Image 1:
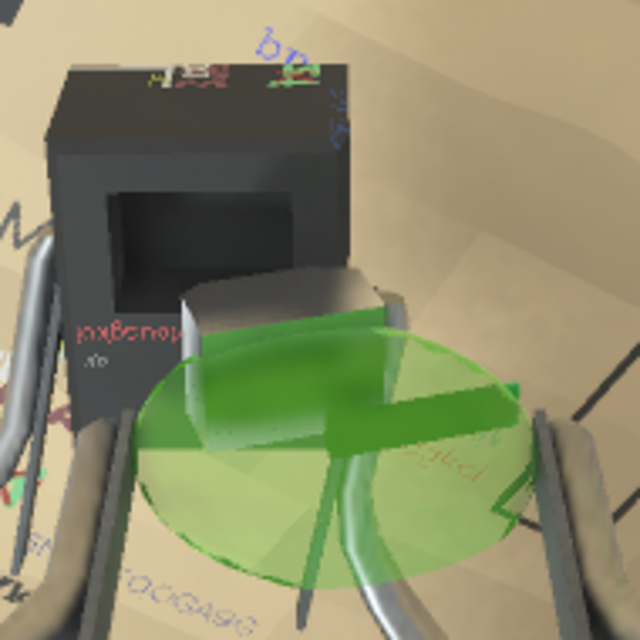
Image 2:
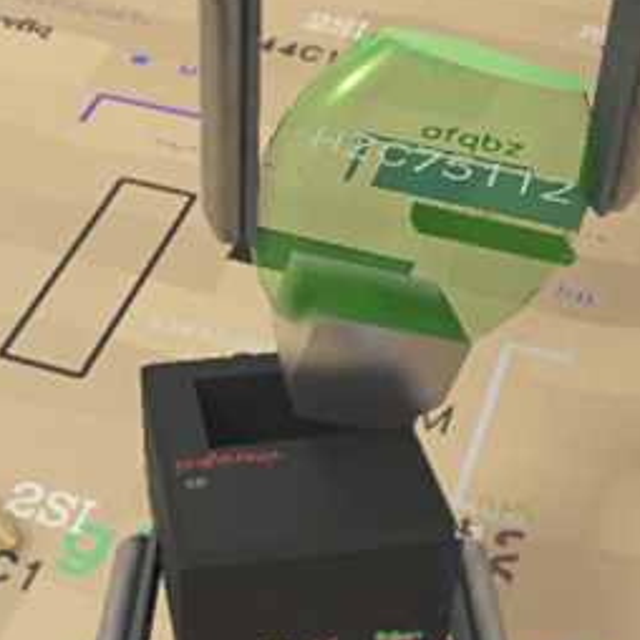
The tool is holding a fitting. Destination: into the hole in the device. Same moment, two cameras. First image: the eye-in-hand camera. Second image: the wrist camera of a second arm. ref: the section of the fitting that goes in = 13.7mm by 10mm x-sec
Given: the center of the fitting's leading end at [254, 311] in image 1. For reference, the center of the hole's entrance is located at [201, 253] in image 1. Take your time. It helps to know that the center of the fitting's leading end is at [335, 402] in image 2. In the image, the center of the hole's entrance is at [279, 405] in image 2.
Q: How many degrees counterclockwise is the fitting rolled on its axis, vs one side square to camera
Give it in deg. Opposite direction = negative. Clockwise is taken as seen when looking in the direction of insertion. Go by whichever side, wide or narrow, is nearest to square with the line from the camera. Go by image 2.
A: +26.1

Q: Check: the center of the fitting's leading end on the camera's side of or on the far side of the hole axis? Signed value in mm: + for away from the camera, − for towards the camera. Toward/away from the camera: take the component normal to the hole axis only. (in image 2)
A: -2.7

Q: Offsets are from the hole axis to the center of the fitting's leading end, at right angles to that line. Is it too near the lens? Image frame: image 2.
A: Yes

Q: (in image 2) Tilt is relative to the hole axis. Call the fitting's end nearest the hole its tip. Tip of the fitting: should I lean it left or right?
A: Right.

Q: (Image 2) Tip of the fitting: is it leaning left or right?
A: Left.

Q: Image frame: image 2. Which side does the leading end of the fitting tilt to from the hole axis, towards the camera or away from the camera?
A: towards

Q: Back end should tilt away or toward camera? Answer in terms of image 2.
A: toward
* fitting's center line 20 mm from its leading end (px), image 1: [334, 447]
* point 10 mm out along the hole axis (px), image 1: [192, 316]
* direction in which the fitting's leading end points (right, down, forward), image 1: [-0.26, -0.48, 0.84]
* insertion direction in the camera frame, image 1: [0.05, -0.50, 0.86]
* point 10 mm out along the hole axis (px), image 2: [281, 310]
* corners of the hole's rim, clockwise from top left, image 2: [192, 379], [342, 364], [370, 432], [209, 448]
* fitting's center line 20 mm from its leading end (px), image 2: [425, 198]
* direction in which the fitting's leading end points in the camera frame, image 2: [-0.30, 0.76, 0.58]
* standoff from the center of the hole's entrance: 2.5 mm
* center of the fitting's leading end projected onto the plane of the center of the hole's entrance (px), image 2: [333, 425]
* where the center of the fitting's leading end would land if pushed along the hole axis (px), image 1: [256, 295]
